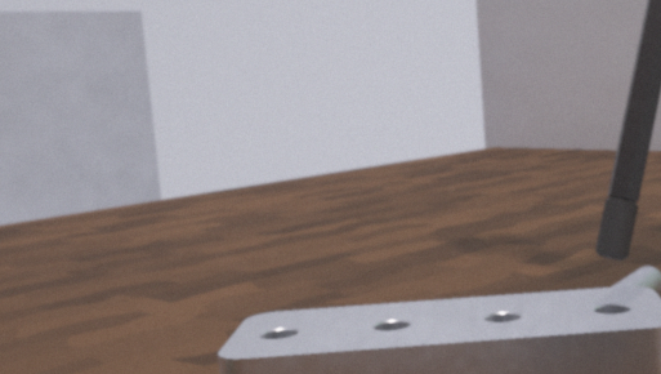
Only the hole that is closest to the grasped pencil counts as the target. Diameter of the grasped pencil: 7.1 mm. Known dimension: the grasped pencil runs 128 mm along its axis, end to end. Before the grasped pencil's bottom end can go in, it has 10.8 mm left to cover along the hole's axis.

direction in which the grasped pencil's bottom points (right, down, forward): [-0.21, 0.97, -0.11]
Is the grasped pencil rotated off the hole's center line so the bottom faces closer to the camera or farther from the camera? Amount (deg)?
closer, 15°
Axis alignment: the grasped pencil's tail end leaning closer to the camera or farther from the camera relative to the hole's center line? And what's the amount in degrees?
farther, 15°
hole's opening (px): (612, 308)
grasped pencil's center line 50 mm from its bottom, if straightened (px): (599, 17)
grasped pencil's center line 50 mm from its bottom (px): (657, 31)
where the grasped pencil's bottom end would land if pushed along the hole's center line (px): (613, 308)
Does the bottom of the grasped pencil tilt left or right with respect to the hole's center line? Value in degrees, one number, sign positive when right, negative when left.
-14
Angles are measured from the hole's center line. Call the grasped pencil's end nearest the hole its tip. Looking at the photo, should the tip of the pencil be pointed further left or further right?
It should be pointed further right.
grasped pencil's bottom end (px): (610, 258)
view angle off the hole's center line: 75°
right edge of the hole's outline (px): (630, 308)
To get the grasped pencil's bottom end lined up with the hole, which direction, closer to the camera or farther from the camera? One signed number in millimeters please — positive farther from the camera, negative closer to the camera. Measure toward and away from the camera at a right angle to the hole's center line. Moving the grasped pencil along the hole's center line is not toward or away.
-0.6
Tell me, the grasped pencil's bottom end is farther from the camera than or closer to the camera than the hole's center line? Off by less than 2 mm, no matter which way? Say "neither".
neither
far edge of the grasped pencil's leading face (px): (610, 258)
